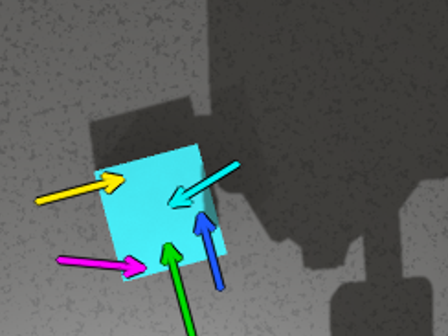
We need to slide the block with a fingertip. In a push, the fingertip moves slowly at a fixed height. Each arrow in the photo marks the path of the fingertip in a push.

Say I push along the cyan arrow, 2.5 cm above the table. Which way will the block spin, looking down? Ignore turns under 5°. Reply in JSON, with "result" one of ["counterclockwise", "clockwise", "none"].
{"result": "none"}
